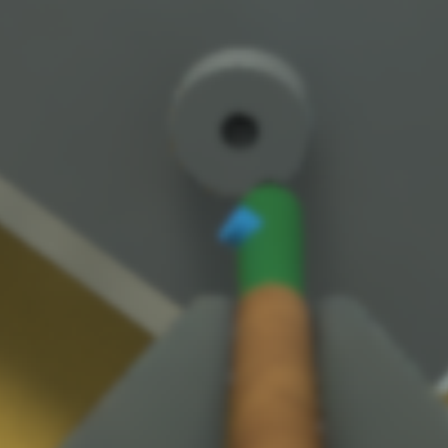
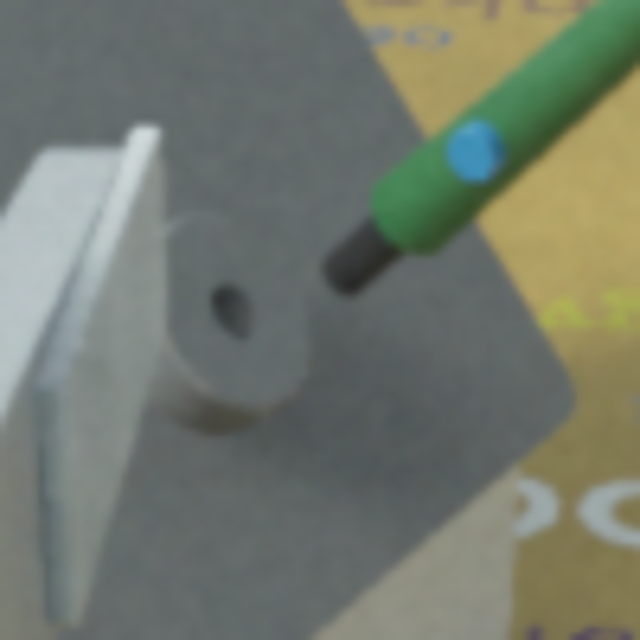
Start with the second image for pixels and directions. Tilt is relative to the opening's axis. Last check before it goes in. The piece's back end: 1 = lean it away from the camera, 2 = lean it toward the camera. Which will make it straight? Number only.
1
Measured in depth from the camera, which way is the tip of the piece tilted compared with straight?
Away from the camera
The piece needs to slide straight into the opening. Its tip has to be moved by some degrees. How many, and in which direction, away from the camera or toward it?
2.5 degrees, toward the camera.
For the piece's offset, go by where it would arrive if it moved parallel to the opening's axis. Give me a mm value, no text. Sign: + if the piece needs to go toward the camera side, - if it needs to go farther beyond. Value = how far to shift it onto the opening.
6.4
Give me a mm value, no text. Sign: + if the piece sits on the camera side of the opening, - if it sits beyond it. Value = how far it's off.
-6.4
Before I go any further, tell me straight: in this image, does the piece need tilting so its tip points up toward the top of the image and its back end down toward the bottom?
Yes
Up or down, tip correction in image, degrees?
Up 8.7°
